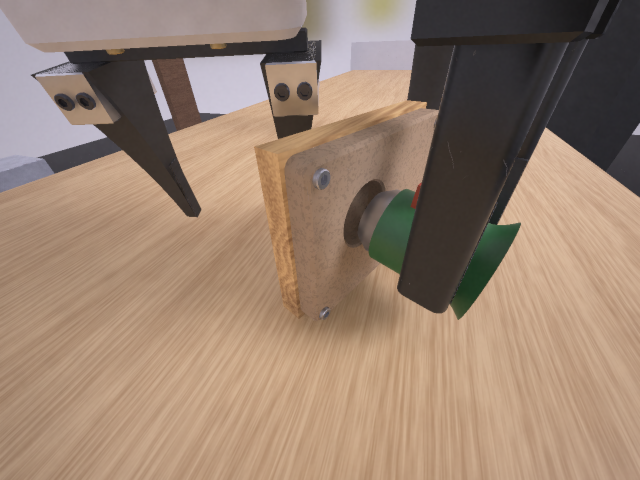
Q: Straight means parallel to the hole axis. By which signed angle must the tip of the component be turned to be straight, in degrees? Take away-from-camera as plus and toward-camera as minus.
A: +5°
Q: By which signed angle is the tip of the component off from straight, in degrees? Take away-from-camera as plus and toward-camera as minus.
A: -5°
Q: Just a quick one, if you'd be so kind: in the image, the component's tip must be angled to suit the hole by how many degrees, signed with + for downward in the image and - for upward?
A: +4°
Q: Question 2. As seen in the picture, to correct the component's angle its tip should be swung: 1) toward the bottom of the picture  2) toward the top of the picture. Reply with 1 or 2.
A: 1
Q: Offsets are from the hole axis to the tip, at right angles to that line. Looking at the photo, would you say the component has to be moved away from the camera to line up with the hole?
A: No
